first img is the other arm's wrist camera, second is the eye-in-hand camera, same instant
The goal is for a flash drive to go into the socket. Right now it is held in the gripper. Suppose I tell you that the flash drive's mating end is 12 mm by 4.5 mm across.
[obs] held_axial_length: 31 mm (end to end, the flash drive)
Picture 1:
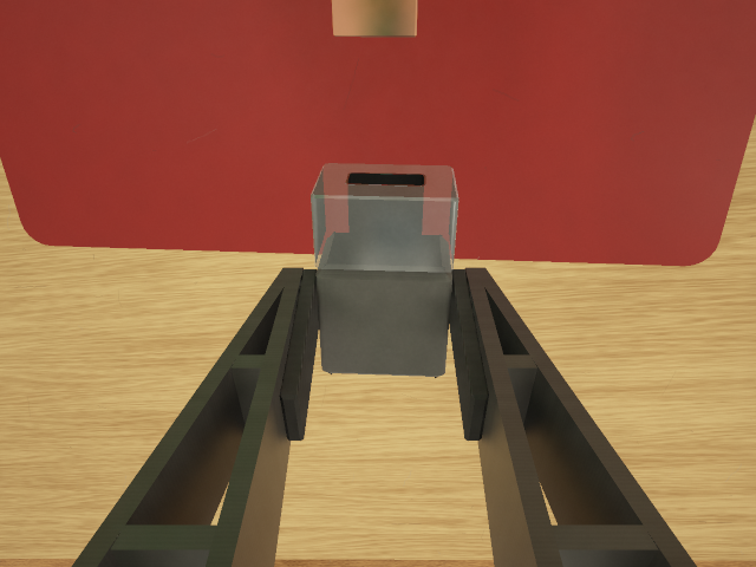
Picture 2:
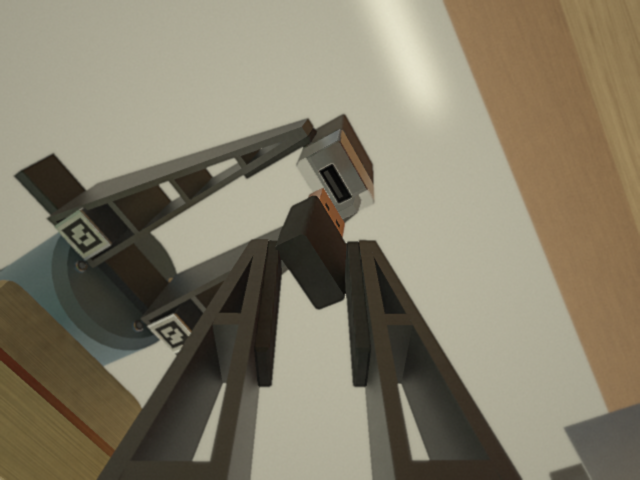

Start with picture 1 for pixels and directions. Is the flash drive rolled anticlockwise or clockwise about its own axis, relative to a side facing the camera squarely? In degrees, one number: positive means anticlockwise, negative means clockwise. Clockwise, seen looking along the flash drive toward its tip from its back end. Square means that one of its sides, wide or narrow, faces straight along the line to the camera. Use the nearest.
-4
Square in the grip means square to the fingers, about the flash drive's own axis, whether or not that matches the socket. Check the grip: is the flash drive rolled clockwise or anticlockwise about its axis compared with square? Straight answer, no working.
Anticlockwise
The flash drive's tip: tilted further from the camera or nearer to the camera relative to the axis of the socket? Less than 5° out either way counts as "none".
none
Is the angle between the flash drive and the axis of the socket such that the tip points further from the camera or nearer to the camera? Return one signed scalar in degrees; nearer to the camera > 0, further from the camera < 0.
-2
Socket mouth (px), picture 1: [386, 179]
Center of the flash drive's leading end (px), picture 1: [375, 34]
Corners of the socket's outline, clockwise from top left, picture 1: [350, 173], [423, 174], [424, 185], [347, 183]
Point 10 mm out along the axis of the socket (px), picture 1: [386, 118]
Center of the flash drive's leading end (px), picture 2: [327, 209]
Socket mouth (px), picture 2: [335, 184]
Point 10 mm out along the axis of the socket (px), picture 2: [333, 196]
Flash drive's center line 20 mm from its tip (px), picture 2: [317, 246]
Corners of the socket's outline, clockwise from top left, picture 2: [318, 170], [332, 163], [352, 197], [338, 204]
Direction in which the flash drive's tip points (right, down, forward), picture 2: [0.11, -0.46, 0.88]
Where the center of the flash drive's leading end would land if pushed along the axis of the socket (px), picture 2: [332, 179]
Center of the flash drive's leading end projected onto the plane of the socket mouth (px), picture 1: [375, 179]
